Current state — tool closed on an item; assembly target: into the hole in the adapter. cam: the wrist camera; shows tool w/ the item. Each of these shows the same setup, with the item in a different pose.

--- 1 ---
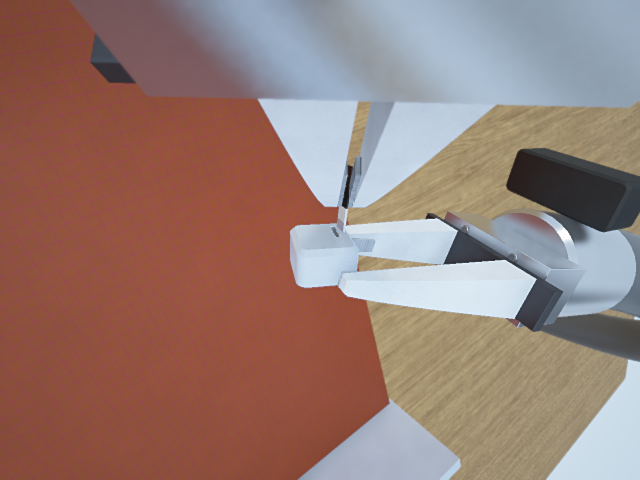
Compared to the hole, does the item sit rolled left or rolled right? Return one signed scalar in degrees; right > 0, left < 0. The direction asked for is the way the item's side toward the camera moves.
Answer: 1
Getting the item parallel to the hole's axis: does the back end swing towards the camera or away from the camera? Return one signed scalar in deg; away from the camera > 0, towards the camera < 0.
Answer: -10
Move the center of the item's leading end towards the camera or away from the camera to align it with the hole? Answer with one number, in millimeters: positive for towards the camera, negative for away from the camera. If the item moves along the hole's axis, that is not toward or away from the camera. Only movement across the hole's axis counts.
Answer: 0.9
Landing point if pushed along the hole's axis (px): [340, 230]

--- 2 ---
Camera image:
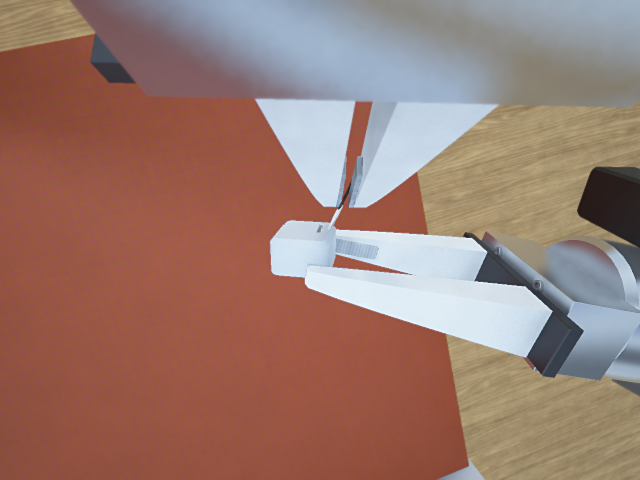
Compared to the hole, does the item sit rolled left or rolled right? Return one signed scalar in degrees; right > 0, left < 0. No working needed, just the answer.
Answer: -6
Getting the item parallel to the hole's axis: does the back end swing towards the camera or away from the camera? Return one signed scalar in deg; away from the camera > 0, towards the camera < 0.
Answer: 3
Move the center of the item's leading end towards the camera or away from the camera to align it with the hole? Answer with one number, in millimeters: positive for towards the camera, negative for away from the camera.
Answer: -2.3
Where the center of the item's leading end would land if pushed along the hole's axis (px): [330, 230]

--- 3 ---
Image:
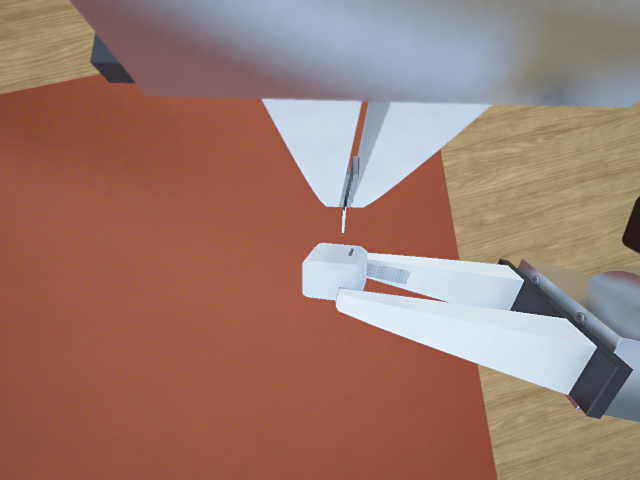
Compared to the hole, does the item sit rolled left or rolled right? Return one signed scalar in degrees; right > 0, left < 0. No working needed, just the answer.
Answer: 7
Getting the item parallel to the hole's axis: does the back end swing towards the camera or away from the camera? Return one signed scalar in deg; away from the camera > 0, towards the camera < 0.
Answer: 4
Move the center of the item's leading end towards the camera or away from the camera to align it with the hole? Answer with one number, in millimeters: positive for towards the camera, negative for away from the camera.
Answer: -1.2
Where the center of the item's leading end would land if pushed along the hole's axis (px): [342, 252]

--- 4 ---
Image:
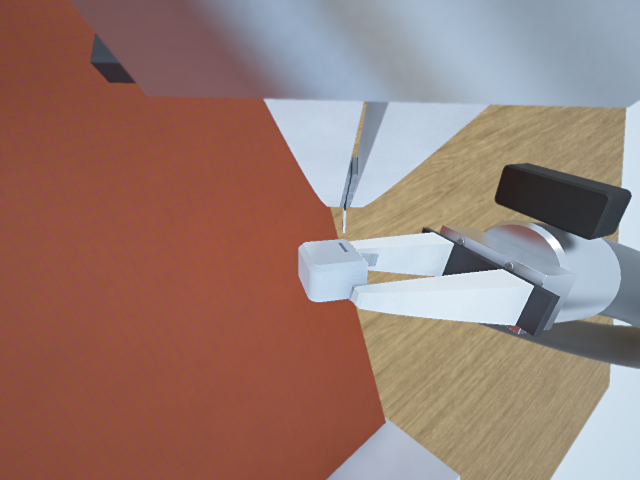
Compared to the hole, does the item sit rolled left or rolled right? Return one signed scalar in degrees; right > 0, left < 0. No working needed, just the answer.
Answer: -16
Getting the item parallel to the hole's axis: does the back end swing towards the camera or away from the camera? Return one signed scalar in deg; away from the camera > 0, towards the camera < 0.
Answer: 0
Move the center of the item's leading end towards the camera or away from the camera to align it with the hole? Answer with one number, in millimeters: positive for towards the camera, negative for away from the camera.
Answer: -0.1
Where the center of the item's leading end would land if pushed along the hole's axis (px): [342, 246]

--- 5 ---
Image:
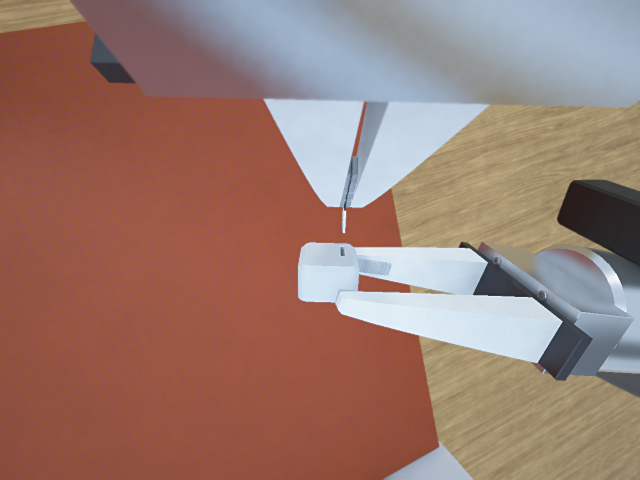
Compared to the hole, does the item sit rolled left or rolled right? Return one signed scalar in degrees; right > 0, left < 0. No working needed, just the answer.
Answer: 0
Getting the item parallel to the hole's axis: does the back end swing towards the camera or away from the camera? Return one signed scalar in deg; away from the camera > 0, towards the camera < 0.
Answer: 0
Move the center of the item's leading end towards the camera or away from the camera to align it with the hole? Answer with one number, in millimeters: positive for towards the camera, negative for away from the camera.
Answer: 0.0
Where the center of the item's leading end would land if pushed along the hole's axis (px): [342, 250]

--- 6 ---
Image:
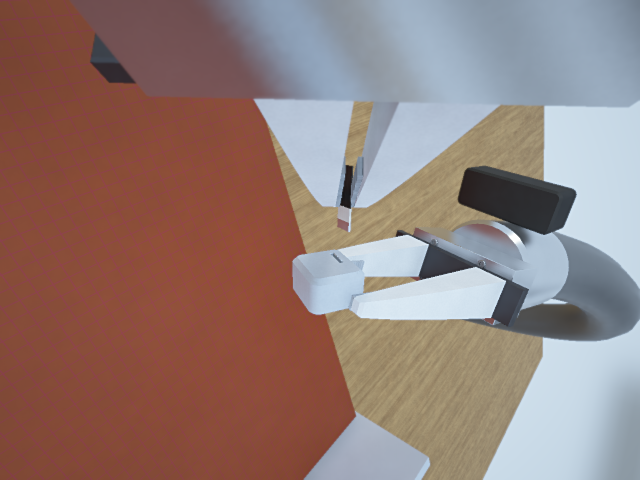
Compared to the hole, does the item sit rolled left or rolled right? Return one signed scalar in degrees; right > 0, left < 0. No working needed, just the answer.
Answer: 2
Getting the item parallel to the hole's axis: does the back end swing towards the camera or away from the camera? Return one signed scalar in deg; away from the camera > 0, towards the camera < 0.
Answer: -7
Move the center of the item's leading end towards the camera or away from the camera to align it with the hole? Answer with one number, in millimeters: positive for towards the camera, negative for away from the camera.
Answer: -3.1
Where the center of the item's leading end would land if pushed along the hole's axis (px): [341, 260]

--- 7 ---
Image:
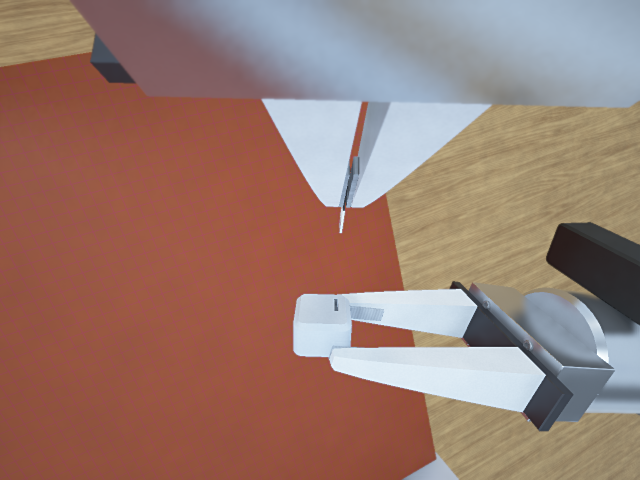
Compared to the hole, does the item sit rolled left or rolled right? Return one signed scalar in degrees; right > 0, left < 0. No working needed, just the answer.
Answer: 0
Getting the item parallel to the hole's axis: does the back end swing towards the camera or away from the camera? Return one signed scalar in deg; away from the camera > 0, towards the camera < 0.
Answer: 0
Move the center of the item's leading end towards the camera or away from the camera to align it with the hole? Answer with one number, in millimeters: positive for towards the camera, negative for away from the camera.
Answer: 3.3
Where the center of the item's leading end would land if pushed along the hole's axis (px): [336, 300]

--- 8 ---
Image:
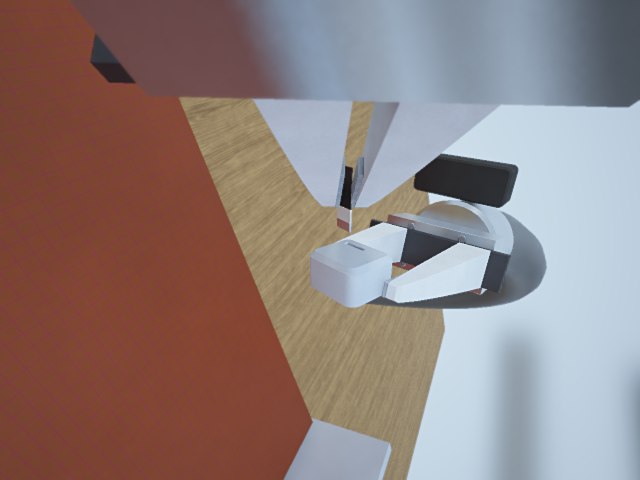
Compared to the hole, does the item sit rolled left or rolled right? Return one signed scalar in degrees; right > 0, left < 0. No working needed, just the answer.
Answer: -11
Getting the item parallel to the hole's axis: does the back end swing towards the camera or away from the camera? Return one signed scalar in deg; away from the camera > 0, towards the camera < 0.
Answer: 0
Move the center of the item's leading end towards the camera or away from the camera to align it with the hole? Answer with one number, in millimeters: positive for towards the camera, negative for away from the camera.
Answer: 3.6
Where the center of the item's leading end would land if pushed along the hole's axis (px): [343, 242]
